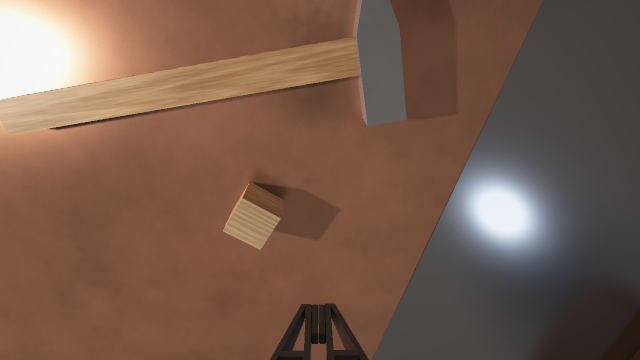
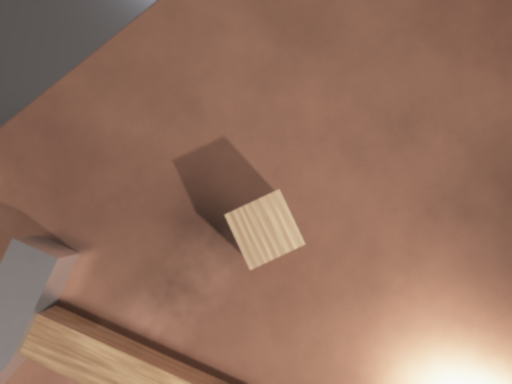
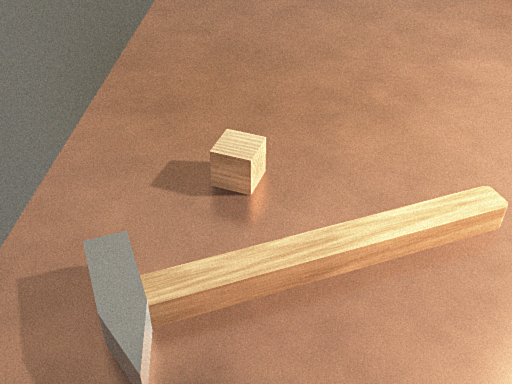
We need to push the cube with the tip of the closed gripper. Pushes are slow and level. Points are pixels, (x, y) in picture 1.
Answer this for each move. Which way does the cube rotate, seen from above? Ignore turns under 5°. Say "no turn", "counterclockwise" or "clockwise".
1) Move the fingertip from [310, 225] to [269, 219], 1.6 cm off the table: no turn
